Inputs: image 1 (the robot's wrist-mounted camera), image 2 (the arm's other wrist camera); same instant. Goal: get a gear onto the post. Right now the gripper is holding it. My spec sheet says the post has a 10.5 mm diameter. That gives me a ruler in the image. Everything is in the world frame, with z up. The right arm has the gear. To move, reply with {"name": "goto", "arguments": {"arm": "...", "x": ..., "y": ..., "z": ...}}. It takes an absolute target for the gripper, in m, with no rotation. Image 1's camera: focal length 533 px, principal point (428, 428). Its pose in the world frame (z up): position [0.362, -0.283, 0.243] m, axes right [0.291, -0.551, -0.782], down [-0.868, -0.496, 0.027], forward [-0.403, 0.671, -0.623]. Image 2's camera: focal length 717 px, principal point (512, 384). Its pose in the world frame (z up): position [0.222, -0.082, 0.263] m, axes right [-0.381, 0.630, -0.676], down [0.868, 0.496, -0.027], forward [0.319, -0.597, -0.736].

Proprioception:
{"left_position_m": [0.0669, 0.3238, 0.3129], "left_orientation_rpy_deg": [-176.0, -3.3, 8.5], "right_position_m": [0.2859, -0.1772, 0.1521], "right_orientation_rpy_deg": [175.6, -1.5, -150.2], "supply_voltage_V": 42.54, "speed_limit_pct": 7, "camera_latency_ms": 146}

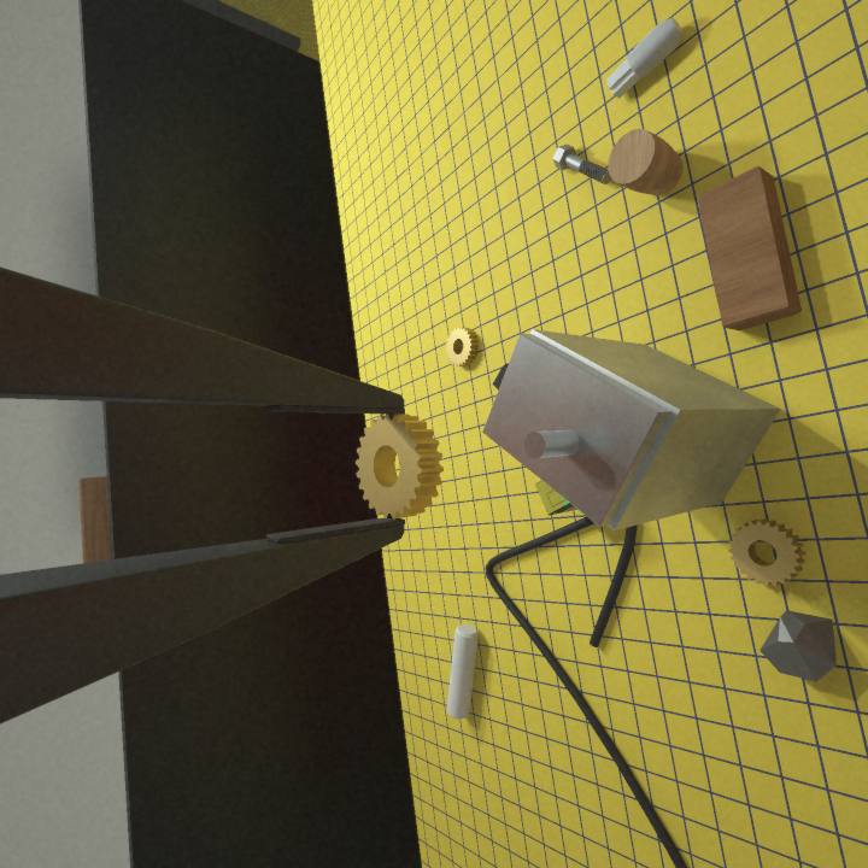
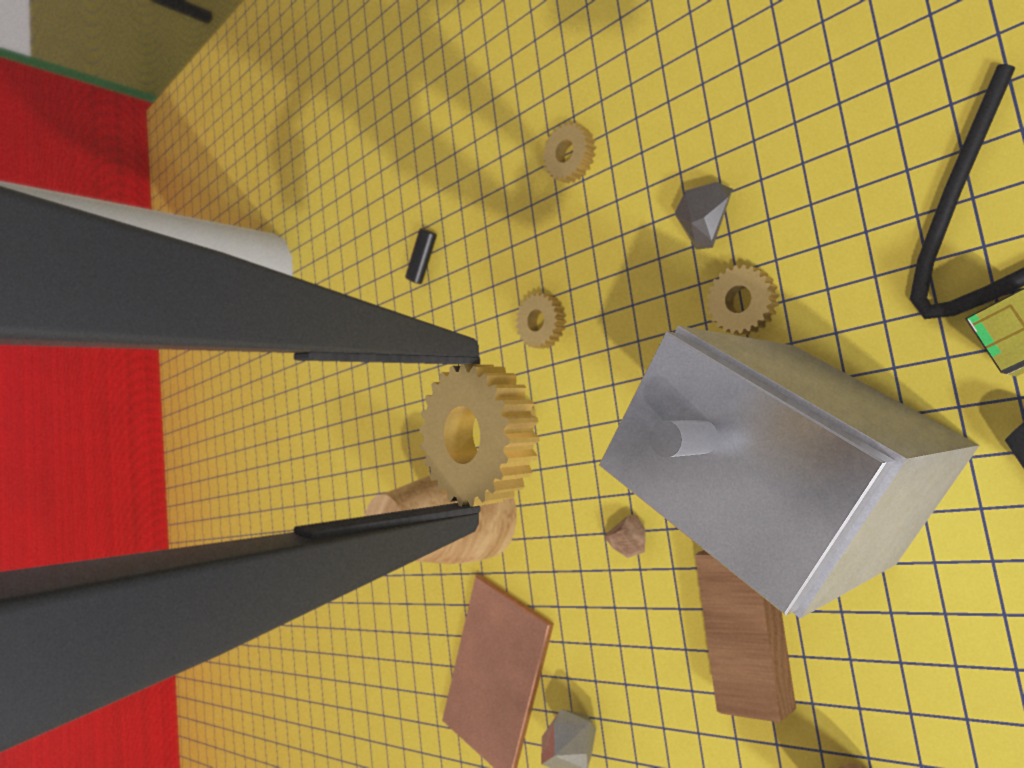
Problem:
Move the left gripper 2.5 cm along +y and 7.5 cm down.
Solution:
{"name": "goto", "arguments": {"arm": "left", "x": 0.0669, "y": 0.3488, "z": 0.2379}}
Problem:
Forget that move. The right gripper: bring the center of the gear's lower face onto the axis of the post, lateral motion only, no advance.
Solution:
{"name": "goto", "arguments": {"arm": "right", "x": 0.2855, "y": -0.1707, "z": 0.1521}}
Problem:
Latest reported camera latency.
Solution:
146 ms
